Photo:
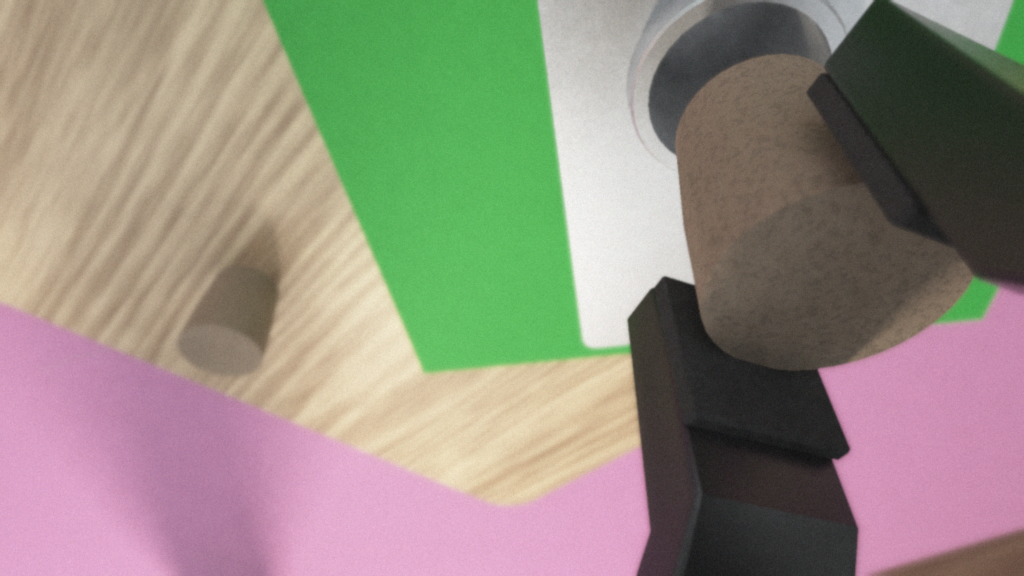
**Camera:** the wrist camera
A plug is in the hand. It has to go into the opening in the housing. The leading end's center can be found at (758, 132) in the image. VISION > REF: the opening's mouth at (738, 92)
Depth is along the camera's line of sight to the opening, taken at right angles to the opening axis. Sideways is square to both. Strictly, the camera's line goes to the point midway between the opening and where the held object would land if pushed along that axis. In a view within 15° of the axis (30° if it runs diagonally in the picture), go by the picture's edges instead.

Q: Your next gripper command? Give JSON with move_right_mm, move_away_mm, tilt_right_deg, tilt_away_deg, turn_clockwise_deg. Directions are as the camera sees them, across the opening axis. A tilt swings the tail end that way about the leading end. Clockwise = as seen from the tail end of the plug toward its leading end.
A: {"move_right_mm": 0.0, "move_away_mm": 0.0, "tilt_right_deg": 0, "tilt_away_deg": 0, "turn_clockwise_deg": 0}
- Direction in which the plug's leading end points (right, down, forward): [0.00, -0.70, 0.71]
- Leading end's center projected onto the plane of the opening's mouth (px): (738, 92)
